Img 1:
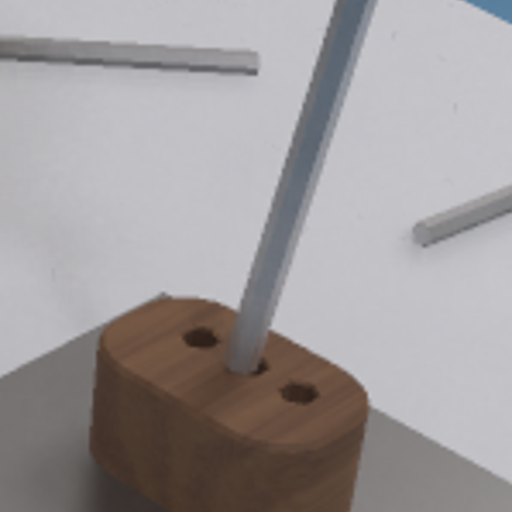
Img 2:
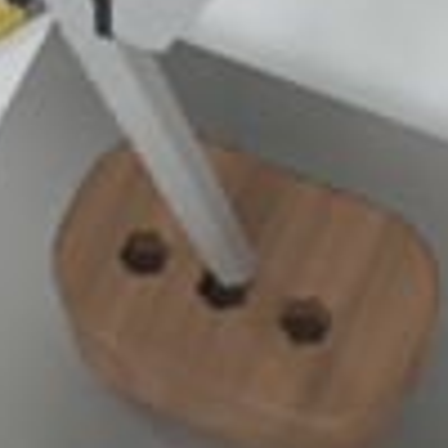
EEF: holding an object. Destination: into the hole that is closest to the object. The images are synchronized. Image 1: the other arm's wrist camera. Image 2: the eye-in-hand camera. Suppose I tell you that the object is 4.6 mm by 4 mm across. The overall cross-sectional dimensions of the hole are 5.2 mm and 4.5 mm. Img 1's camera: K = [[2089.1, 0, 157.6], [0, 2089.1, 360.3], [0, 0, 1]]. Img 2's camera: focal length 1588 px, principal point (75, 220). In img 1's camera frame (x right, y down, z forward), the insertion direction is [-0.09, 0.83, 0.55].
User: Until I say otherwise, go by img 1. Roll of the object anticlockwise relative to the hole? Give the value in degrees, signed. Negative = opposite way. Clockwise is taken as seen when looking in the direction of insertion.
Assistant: 2.0
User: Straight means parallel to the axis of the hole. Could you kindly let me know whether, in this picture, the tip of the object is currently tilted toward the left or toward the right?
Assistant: The tip is tilted toward the left.
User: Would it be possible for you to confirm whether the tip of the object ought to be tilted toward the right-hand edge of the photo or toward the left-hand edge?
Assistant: It ought to be tilted toward the right-hand edge.
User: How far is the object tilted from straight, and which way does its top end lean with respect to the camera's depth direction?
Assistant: 3.0 degrees, top end away from the camera
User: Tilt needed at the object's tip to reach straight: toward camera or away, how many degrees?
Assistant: Away, 3.0°
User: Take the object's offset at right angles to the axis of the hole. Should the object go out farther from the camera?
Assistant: Yes
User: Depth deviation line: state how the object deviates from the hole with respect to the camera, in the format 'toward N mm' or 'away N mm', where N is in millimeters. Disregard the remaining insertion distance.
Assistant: toward 1.6 mm
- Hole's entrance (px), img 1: (248, 364)
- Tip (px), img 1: (238, 366)
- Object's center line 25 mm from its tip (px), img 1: (292, 200)
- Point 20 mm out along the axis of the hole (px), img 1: (267, 232)
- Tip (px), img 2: (233, 265)
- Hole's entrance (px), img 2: (224, 284)
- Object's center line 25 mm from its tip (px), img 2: (185, 180)
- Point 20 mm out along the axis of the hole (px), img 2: (219, 202)
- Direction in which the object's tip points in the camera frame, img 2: [0.25, 0.30, 0.92]
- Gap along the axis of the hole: 0.04 cm
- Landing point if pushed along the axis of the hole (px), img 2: (233, 266)
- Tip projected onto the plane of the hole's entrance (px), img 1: (238, 369)
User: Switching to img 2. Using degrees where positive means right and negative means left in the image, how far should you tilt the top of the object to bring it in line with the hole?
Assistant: 8.1°
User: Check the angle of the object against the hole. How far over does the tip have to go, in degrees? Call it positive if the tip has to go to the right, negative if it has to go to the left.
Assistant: -8.1°
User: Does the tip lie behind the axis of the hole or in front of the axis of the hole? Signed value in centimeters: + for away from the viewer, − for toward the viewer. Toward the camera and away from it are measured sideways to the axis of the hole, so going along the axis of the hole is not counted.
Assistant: 0.18
